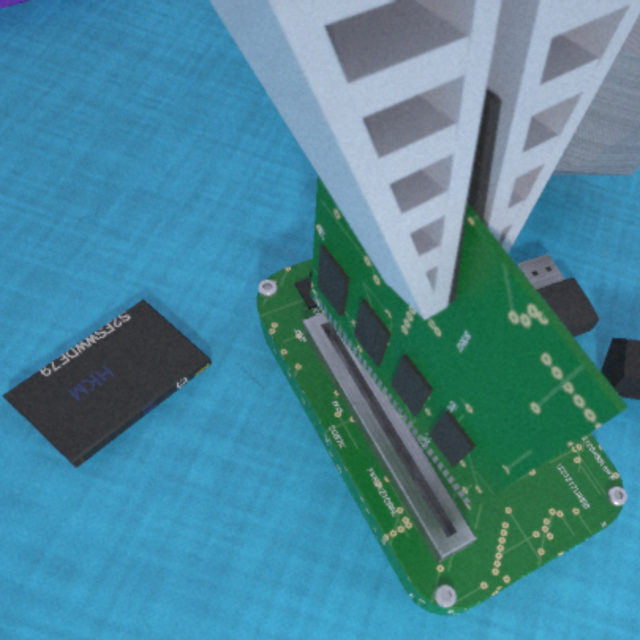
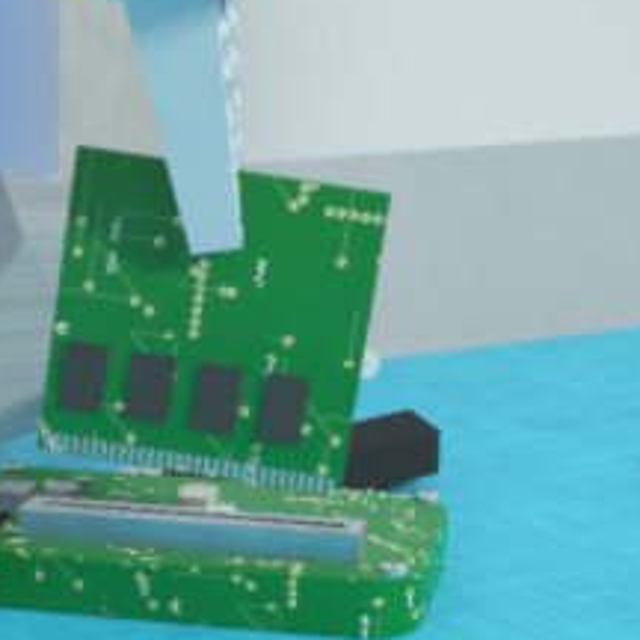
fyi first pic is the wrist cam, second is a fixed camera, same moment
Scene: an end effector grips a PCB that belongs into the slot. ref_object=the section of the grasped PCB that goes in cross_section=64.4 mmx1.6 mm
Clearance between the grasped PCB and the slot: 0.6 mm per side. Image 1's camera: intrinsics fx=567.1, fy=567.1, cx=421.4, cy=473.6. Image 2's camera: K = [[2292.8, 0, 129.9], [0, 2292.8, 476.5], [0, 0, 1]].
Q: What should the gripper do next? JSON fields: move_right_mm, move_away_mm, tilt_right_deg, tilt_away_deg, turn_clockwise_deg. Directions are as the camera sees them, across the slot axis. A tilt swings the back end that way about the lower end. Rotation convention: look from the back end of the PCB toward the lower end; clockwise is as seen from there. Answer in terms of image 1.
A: {"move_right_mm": -0.6, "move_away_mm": -2.0, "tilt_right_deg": -6, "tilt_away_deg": 5, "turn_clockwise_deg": 8}
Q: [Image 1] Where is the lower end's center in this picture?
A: [391, 400]
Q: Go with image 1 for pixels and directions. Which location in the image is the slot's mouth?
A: [385, 422]
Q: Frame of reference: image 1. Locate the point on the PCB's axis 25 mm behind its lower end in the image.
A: [412, 352]
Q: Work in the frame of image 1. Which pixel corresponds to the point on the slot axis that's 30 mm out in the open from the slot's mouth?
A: [395, 357]
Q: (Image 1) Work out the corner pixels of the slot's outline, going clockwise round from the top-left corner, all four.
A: [320, 324], [330, 321], [457, 532], [447, 537]
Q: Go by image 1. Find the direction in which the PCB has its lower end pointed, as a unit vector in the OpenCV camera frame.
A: [-0.22, 0.25, 0.94]
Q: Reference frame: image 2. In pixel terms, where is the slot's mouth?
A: [191, 513]
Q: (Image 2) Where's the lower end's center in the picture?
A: [187, 472]
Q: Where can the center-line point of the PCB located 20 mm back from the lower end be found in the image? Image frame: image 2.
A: [201, 380]
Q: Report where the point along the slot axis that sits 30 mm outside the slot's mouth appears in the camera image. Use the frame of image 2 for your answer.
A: [192, 374]
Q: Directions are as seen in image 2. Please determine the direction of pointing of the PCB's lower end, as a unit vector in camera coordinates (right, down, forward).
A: [-0.14, 0.95, 0.28]
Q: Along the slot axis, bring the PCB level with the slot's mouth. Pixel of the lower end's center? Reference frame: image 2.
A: [187, 511]
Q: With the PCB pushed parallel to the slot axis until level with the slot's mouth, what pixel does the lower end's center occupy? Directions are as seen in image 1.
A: [388, 416]
